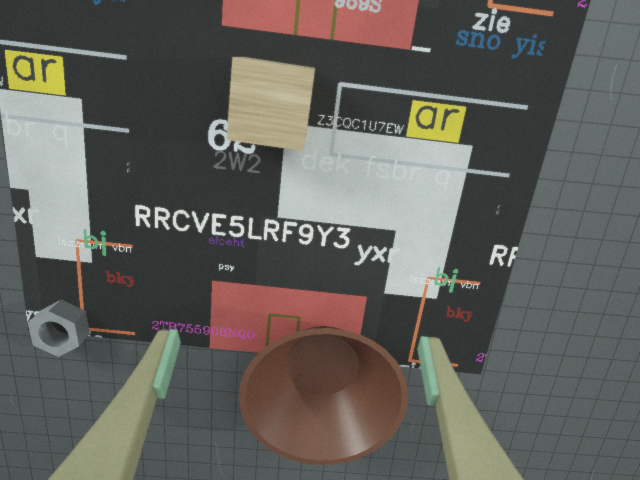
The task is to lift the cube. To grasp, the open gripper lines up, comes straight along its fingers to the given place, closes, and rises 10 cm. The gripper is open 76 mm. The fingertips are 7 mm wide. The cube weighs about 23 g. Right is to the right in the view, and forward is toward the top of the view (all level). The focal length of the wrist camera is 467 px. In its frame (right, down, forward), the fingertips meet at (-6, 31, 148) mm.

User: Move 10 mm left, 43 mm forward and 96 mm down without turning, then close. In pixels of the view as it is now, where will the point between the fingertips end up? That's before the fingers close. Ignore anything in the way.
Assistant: (284, 147)

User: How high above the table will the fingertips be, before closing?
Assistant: 14 mm

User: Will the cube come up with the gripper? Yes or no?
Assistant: No
